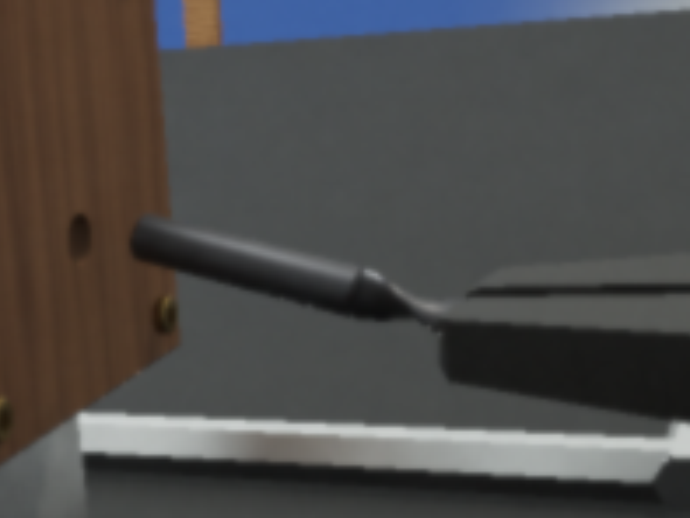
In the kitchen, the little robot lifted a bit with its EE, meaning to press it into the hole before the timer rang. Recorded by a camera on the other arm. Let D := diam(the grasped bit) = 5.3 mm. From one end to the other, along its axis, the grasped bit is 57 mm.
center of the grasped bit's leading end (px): (139, 236)
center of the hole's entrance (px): (79, 239)
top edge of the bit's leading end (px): (143, 217)
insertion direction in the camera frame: [-0.85, -0.06, 0.53]
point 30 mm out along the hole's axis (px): (342, 242)
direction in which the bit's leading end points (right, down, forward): [-0.83, -0.28, 0.48]
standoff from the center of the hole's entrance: 5.7 mm
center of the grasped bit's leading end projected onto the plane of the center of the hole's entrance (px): (93, 235)
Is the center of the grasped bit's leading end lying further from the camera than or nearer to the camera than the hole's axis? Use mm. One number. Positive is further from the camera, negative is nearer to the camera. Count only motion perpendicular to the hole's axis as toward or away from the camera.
3.2
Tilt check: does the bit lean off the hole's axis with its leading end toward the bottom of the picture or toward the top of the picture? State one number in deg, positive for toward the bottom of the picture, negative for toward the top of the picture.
-13
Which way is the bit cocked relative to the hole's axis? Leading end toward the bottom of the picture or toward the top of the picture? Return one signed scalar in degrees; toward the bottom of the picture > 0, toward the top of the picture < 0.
-13
